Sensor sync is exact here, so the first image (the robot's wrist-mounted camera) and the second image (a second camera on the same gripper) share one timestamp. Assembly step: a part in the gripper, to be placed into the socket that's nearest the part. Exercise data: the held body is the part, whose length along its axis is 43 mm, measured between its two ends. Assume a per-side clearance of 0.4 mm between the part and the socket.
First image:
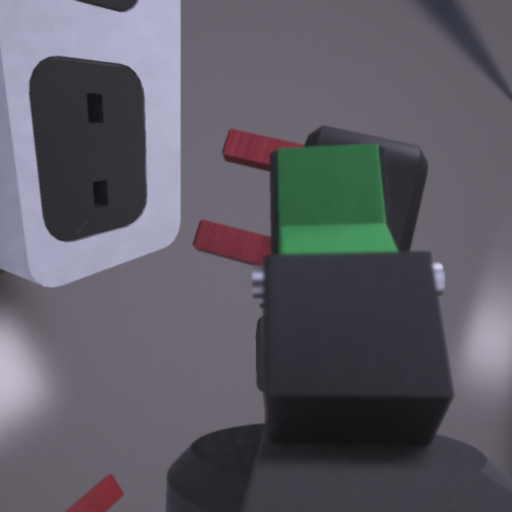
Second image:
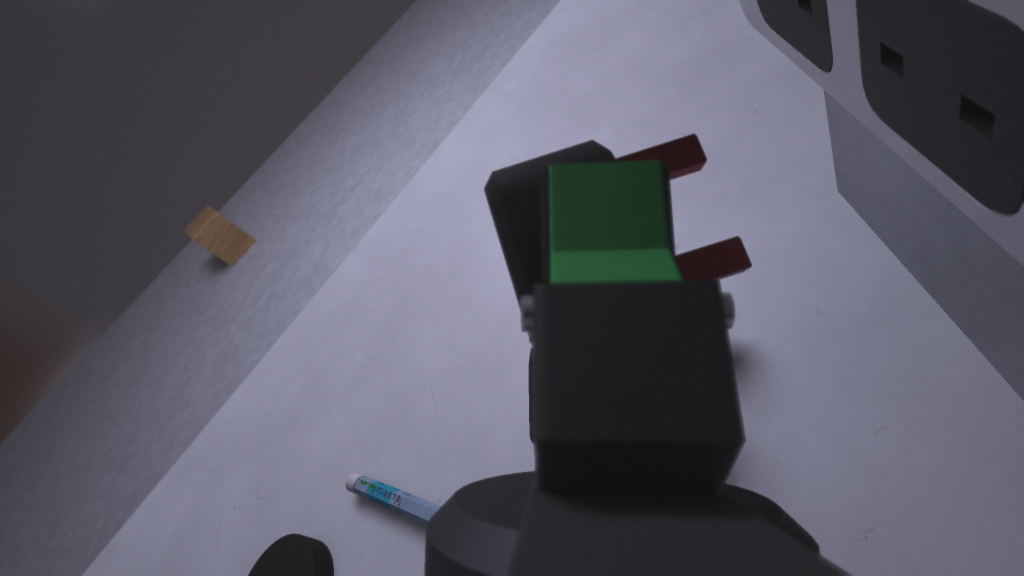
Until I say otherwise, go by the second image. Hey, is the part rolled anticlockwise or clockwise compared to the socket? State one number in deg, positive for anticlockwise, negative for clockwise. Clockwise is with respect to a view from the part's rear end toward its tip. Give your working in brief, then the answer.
Across its tip, its midline runs from x=694, y=137 to x=749, y=269
Matched to the socket, that would run from x=688, y=165 to x=762, y=246
So it's rolled about 33° clockwise
So: -33

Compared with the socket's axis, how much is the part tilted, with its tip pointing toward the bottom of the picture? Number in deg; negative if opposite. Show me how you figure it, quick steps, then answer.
Tip at x=721, y=201
30 mm back along its center line: x=571, y=247
If it were straight, that would be at x=581, y=265
The difference has a component of 19.6 px toward the top of the picture
At about 4.89 px/mm, that's 19.6 / 4.89 = 4.0 mm
Its rear end leans asin(4.0 / 30) = 8° that way, so its tip points toward the bottom of the picture
So: 8

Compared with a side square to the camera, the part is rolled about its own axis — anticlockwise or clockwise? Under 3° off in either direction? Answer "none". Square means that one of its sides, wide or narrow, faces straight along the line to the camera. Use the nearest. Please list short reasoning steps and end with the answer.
Across its tip, its midline runs from x=694, y=137 to x=749, y=269
Square to the camera, that would run from x=700, y=130 to x=741, y=271
So it's rolled about 15° anticlockwise
So: Anticlockwise

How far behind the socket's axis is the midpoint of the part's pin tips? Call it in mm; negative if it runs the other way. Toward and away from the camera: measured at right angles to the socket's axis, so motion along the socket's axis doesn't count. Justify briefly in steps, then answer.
The second image: tip at x=721, y=201, socket at x=929, y=85
The first image: tip at x=212, y=188, socket at x=98, y=152
Let g be the gap along the axis, d the offset away from the second image's camera, and s the offset downward in the second image
s ≈ 3.0 mm
In the second image it looks 33.0 mm out along the axis: 0.92 g + 0.4 d - 0.01 s = 33.0
In the first image it looks 24.7 mm out along the axis: 0.65 g - 0.61 d - 0.45 s = 24.7
Solving: g = 37.2 mm, d = -3.0 mm
So: -3.0

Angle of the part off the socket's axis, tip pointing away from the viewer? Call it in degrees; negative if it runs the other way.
19

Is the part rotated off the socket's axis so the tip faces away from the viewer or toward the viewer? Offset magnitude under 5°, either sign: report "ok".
Away

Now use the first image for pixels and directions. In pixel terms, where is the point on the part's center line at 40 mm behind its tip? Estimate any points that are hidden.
x=390, y=232

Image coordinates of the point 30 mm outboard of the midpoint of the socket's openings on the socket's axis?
x=187, y=166

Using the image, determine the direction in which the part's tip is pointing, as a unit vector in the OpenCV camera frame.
[-0.96, -0.26, 0.15]

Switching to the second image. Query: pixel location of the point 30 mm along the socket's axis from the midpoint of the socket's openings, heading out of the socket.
x=750, y=170

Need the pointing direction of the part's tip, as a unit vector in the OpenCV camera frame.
[0.95, -0.30, -0.03]

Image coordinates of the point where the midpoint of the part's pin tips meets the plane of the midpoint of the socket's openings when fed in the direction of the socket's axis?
x=945, y=97

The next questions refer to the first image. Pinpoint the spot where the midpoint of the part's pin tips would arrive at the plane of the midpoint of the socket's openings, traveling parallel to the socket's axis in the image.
x=98, y=168

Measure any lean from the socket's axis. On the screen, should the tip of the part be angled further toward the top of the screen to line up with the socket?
No

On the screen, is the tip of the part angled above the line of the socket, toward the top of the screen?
Yes
